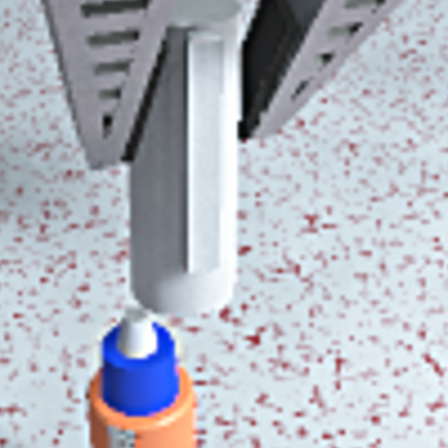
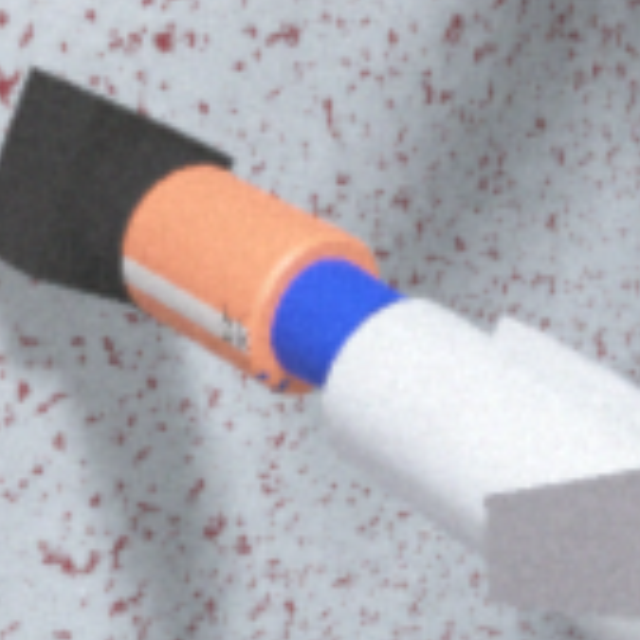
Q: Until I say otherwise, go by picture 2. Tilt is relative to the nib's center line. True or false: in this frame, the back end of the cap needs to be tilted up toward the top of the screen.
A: True

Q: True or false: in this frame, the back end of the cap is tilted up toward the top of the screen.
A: False

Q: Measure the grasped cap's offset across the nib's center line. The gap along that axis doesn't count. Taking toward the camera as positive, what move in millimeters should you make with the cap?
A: -7.8 mm

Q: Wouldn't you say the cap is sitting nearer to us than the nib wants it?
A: Yes
